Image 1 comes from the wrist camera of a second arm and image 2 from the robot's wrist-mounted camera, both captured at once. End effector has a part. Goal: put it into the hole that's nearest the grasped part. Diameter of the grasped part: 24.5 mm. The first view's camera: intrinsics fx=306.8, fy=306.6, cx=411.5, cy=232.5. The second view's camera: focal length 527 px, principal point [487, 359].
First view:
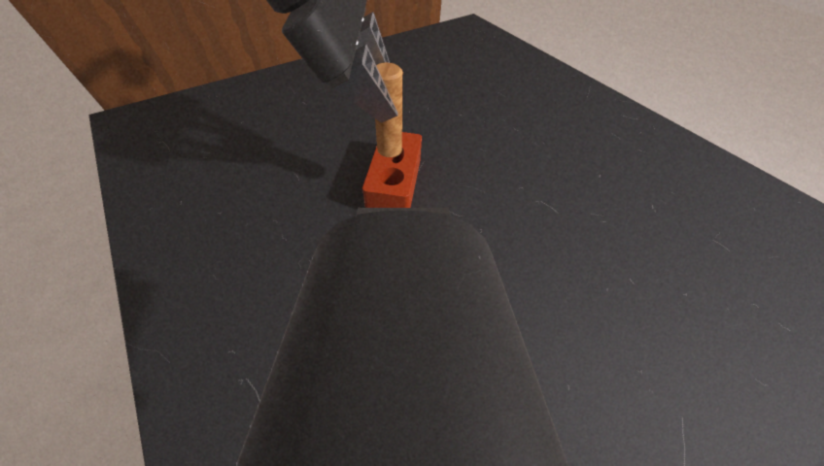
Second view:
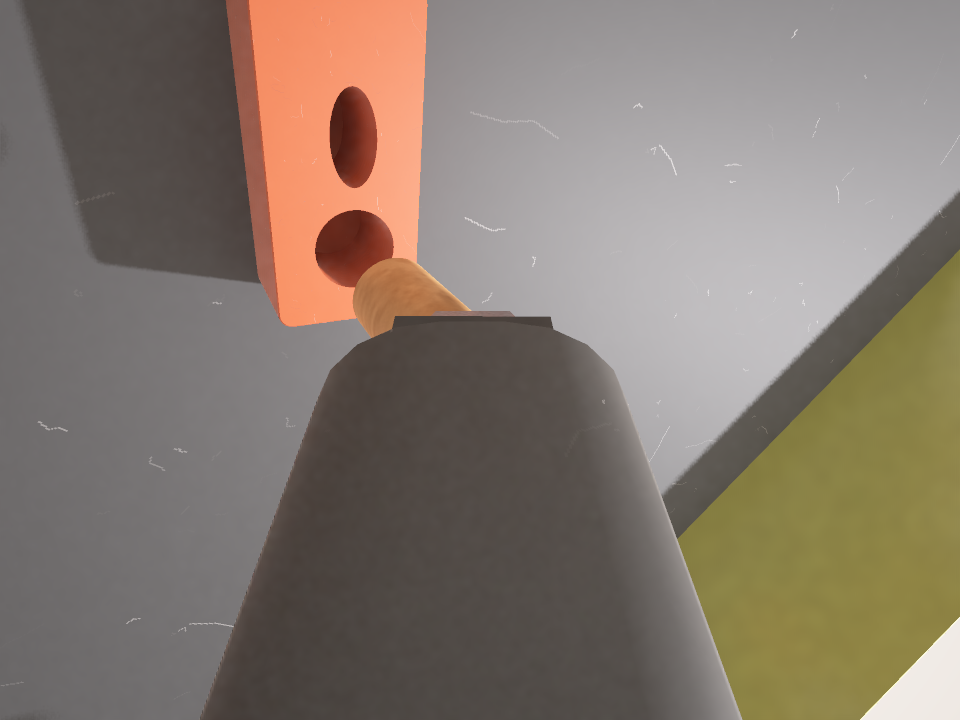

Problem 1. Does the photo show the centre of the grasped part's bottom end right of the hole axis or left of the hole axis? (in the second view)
Left
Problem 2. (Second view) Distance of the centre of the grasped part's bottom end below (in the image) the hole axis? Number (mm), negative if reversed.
1.0
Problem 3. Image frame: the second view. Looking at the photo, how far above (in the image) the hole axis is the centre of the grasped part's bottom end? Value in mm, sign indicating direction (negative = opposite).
-1.0
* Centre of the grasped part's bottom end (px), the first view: [389, 150]
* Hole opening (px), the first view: [391, 176]
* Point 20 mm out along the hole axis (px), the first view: [391, 162]
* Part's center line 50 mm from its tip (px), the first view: [388, 105]
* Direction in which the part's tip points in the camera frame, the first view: [-0.03, 0.57, 0.82]
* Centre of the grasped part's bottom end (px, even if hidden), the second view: [390, 294]
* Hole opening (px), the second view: [355, 250]
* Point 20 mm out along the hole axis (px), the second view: [375, 270]
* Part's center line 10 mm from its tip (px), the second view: [403, 308]
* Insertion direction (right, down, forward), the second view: [-0.50, -0.48, 0.72]
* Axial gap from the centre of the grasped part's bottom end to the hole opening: 36.4 mm
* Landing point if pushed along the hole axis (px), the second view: [352, 253]
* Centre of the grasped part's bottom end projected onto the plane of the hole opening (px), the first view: [390, 176]
